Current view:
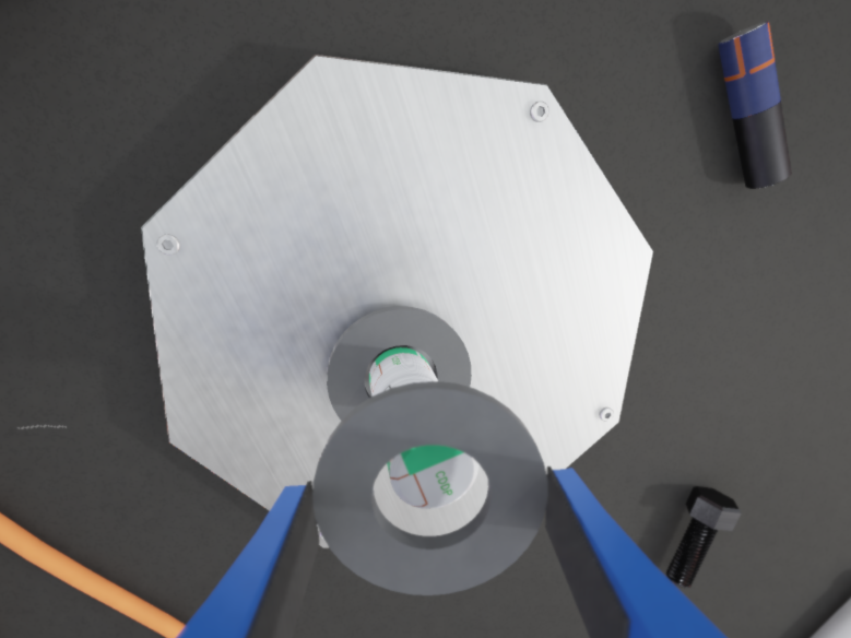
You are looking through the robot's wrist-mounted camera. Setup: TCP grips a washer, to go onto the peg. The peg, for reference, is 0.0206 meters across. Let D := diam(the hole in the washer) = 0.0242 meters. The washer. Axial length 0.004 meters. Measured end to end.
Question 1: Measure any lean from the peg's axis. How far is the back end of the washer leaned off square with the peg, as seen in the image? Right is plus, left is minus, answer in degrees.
-8°

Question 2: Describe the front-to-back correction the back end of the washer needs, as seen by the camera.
Leaning away from the camera

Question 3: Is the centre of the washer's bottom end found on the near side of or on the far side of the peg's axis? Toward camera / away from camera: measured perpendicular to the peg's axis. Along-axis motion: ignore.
Near side
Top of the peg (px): (436, 474)
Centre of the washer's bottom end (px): (431, 487)
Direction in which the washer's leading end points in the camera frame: [-0.06, -0.29, 0.96]
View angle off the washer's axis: 31 degrees
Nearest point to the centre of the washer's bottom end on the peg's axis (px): (442, 490)
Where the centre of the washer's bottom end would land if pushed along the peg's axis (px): (425, 471)
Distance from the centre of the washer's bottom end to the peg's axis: 2.7 mm
